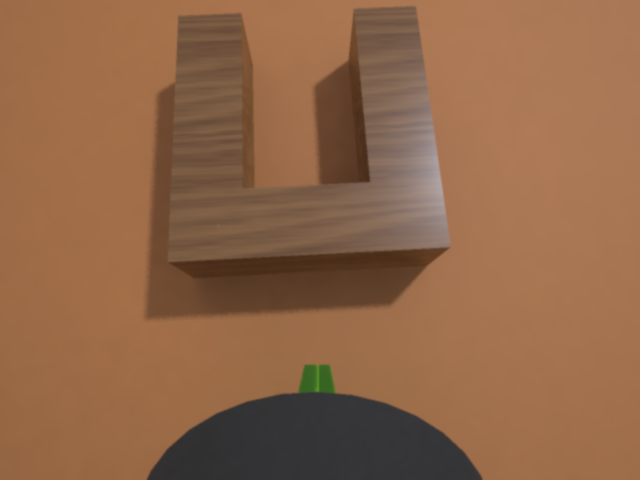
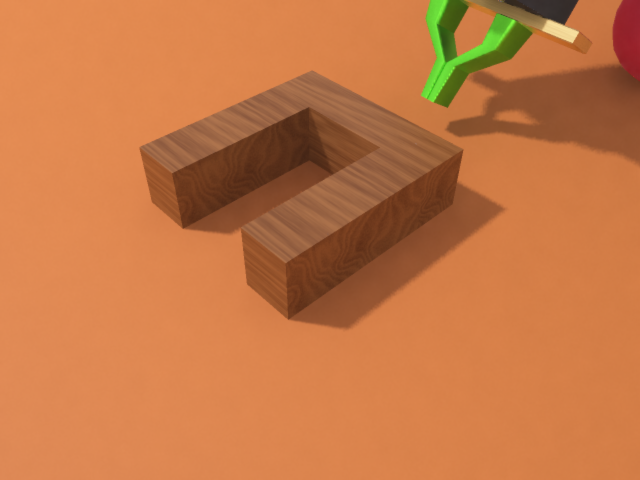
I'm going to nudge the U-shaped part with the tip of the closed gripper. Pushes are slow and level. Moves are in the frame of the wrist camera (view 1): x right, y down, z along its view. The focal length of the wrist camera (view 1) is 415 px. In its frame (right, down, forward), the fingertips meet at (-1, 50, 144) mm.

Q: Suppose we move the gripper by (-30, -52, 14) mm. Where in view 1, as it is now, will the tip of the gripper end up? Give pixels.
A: (238, 235)

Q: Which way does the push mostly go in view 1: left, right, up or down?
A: up

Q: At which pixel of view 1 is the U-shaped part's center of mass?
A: (305, 157)

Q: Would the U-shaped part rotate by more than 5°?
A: Yes
